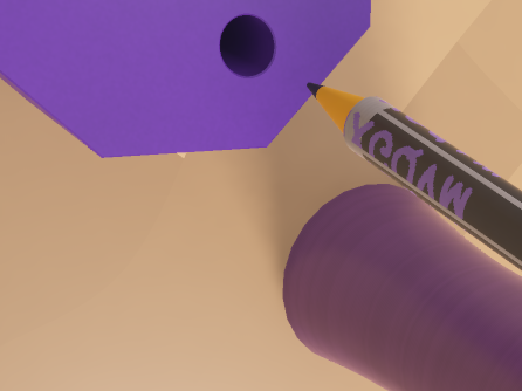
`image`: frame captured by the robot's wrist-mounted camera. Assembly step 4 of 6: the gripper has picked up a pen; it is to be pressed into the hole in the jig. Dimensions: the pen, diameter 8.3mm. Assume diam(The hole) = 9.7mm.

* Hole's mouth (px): x=248, y=46
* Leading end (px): x=309, y=85
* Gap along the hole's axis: 27.3 mm
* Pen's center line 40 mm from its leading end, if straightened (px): x=468, y=160
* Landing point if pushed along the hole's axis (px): x=228, y=46
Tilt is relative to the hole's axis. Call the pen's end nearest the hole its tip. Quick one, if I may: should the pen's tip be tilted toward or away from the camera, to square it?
Away
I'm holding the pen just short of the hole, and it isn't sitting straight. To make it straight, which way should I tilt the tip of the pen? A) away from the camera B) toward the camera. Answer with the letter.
A
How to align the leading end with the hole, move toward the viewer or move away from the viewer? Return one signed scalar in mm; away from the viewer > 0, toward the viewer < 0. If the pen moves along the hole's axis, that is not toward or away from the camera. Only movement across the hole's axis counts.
3.3
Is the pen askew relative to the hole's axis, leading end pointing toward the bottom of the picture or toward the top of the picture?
Up
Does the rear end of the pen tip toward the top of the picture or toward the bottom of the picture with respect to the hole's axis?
Down
